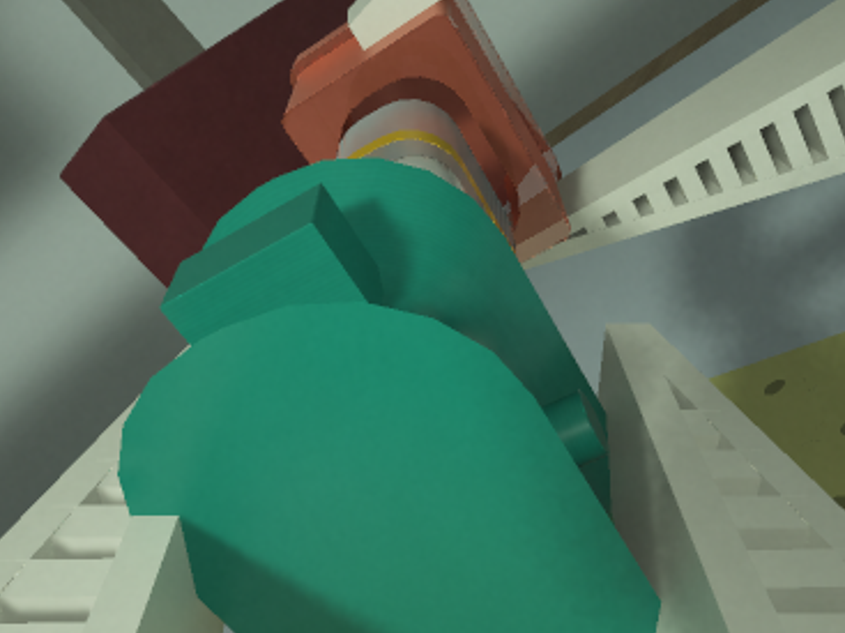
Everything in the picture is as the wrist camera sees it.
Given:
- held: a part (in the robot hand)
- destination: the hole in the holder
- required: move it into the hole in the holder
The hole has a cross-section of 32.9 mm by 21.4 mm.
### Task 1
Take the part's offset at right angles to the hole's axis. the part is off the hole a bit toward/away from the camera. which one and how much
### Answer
toward, 1.9 mm
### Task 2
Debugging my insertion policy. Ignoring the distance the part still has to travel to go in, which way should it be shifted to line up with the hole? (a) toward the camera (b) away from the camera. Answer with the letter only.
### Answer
b
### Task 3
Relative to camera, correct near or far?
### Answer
Far
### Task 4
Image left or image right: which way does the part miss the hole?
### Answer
Image left
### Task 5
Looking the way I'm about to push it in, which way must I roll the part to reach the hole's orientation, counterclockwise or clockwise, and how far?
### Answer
Counterclockwise, 2.0°.
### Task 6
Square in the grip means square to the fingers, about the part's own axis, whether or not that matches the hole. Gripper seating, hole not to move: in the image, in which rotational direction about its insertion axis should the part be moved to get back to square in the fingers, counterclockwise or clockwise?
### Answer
Clockwise
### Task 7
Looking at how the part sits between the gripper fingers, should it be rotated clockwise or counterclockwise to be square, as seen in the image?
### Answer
Clockwise
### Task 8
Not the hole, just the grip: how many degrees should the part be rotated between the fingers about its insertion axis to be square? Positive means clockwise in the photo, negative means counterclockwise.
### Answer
28.9°
